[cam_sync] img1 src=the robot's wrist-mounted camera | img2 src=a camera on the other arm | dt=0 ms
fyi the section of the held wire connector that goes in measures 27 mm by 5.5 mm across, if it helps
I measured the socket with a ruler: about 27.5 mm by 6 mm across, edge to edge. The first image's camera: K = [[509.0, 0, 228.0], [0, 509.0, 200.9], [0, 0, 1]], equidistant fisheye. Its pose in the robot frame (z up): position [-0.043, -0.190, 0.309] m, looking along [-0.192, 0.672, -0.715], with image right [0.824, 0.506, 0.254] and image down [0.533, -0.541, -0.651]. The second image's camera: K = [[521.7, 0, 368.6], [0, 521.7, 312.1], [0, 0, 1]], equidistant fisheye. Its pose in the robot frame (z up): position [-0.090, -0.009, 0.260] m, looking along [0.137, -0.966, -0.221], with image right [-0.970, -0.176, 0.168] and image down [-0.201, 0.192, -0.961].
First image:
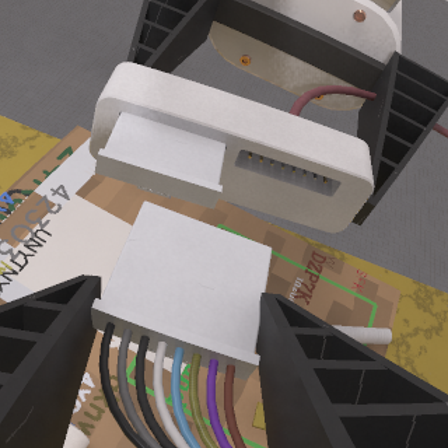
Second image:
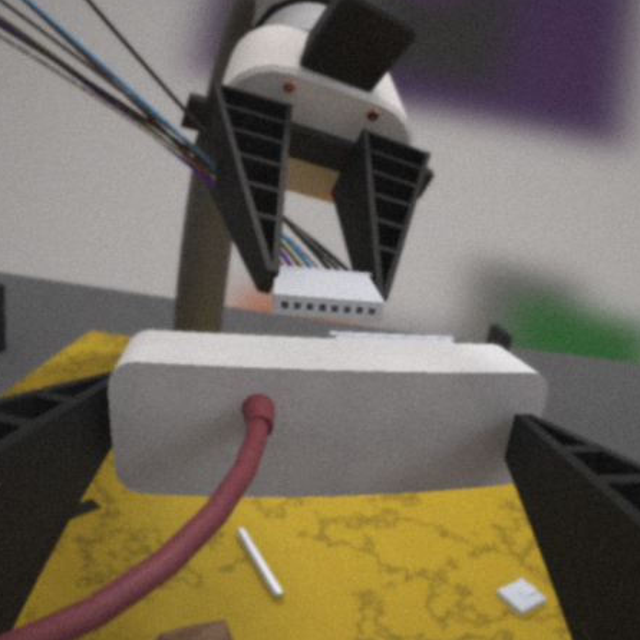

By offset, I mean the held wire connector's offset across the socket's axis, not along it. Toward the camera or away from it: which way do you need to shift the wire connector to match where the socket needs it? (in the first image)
Away
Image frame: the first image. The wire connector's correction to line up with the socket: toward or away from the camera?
Away
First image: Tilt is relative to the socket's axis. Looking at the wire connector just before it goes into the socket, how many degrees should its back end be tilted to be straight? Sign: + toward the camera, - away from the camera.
-4.5°
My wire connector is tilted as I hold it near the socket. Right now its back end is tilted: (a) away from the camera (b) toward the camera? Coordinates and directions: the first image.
b
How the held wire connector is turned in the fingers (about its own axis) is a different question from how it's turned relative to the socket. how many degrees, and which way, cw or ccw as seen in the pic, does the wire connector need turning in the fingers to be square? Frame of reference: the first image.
11.3° ccw
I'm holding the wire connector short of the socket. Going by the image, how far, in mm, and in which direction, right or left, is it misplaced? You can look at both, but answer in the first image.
16.9 mm, left
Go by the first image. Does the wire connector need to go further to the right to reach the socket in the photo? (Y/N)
Y
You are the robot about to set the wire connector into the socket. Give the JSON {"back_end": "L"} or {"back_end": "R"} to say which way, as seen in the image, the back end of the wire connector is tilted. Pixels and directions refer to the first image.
{"back_end": "L"}
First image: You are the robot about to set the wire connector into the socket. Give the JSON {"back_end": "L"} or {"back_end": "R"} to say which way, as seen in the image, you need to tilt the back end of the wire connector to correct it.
{"back_end": "R"}
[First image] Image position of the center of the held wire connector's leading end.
[205, 232]
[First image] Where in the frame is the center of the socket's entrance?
[288, 173]
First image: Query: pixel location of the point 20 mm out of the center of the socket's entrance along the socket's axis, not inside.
[285, 233]
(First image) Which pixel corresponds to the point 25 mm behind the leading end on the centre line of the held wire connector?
[174, 335]
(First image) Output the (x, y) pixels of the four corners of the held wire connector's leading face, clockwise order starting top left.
[144, 199], [273, 247], [263, 263], [139, 217]
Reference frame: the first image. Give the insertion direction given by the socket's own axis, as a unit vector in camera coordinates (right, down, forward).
[0.11, -0.71, 0.70]
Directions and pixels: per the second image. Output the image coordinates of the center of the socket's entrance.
[253, 370]
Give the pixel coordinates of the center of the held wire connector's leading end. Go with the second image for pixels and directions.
[328, 308]
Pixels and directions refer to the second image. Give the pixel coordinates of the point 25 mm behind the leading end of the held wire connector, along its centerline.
[321, 281]
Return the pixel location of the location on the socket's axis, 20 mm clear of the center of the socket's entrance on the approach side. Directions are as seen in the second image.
[250, 336]
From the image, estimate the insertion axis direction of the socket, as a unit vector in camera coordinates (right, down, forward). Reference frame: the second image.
[0.25, 0.26, -0.93]
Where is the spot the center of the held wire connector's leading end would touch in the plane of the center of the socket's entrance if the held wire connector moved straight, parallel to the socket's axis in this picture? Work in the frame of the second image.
[357, 350]
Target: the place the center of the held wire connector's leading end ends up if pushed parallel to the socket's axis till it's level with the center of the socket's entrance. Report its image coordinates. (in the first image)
[223, 137]
